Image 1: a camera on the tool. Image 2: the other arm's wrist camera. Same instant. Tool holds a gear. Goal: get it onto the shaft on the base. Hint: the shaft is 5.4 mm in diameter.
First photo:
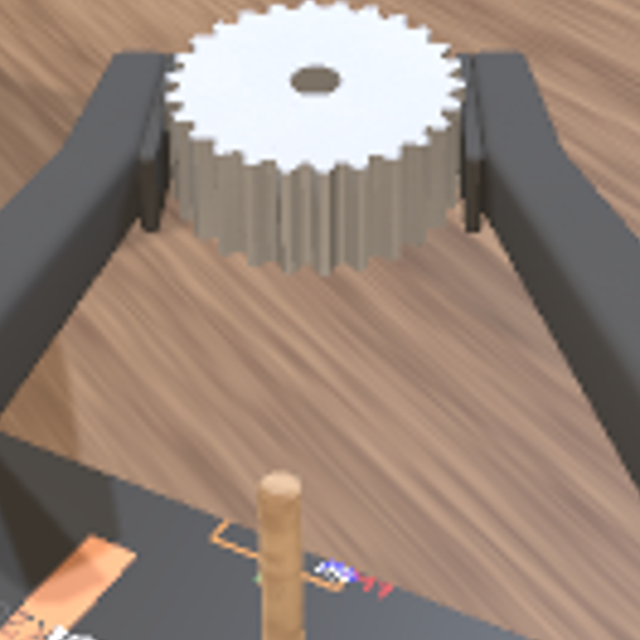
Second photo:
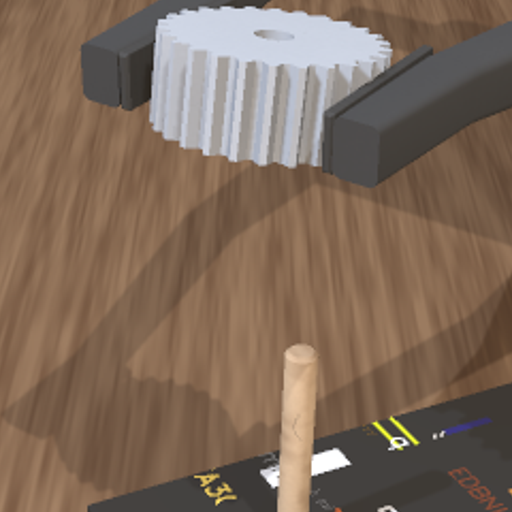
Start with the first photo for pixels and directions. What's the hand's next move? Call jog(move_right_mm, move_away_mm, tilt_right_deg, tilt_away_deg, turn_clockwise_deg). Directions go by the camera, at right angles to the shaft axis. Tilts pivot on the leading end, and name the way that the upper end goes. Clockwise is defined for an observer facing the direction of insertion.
jog(-5.4, -5.5, 0, 7, 0)
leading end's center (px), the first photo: [316, 178]
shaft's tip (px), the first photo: [278, 483]
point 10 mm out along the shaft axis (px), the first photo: [277, 417]
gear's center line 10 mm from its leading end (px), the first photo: [315, 108]
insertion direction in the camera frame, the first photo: [0.00, 0.92, 0.39]
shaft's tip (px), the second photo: [302, 350]
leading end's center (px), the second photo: [264, 128]
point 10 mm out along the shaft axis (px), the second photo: [305, 297]
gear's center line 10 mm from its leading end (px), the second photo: [271, 61]
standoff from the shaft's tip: 39.7 mm
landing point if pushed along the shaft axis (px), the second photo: [255, 356]
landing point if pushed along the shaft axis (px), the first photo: [321, 451]
